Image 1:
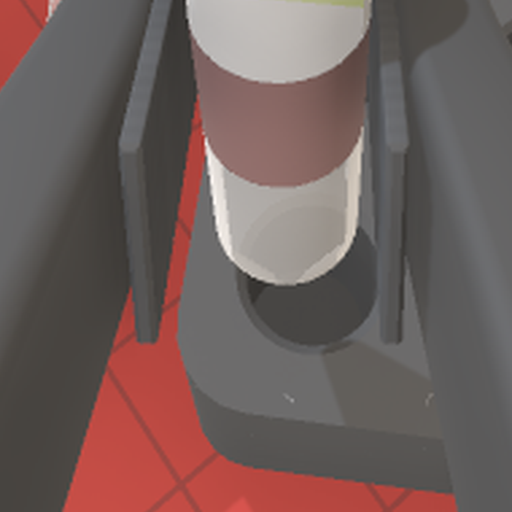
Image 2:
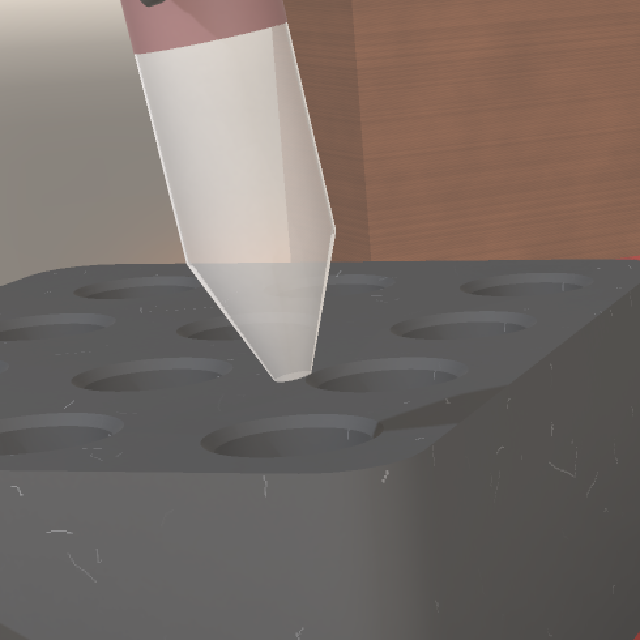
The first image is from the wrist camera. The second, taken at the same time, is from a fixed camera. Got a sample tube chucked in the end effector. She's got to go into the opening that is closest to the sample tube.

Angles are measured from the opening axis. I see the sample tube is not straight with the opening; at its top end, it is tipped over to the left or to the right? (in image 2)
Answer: It is tipped to the left.
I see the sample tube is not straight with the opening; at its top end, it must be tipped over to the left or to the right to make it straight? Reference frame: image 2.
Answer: It must be tipped to the right.
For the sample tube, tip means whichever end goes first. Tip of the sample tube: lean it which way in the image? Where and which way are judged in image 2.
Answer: Left
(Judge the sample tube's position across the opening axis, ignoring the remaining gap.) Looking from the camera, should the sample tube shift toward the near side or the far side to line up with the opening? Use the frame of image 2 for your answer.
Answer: Far side
